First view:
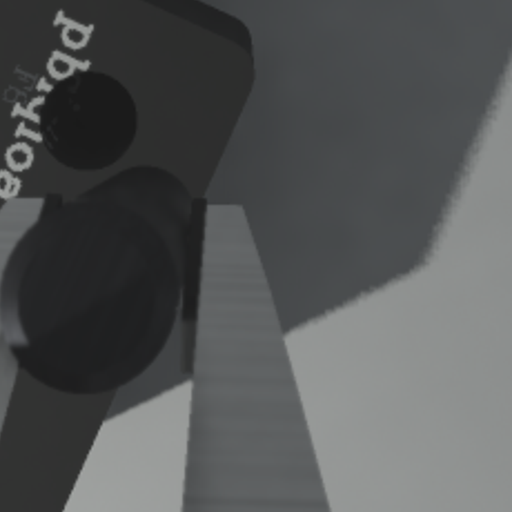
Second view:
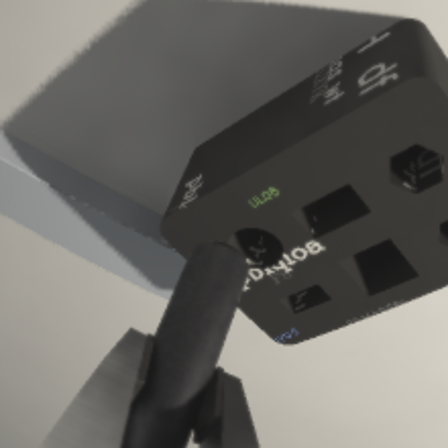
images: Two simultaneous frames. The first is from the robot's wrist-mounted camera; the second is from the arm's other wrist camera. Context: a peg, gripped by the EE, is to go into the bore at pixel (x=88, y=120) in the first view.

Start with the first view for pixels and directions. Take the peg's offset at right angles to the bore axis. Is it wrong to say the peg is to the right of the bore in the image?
No
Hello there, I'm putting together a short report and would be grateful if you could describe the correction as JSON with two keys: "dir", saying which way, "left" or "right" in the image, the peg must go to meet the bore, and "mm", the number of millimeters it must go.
{"dir": "left", "mm": 11.2}
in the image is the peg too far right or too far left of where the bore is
too far right
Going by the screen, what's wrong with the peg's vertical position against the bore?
It's low
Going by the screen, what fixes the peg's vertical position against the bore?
Bring it higher
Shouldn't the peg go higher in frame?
Yes
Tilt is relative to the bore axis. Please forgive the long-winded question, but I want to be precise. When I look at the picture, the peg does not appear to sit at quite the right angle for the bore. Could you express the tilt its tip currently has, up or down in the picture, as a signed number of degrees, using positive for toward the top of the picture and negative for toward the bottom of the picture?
-11°
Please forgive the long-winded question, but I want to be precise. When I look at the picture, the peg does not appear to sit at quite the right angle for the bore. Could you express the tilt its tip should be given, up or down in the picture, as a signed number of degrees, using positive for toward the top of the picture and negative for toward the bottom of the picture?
+11°
